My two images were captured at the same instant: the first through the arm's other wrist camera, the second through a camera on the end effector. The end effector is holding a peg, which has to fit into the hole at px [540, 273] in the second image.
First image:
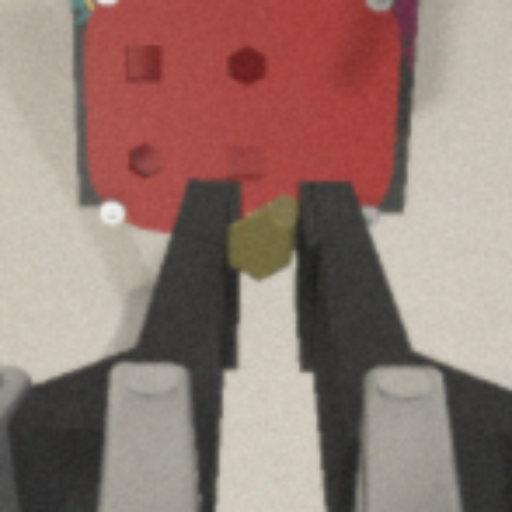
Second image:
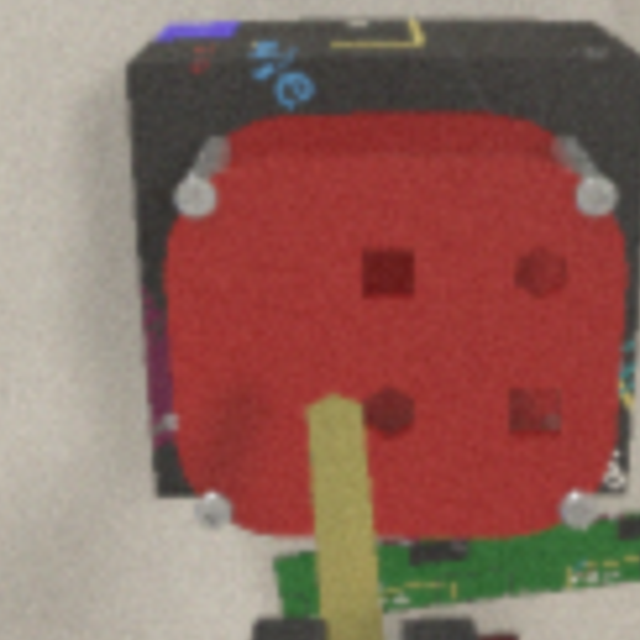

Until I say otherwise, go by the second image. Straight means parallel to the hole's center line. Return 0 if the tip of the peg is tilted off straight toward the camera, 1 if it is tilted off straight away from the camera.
0

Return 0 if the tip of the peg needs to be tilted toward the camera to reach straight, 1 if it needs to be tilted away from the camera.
1

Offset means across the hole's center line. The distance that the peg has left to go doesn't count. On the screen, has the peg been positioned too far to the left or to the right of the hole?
It has been positioned too far to the left.

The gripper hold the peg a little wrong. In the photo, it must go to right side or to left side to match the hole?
Right side
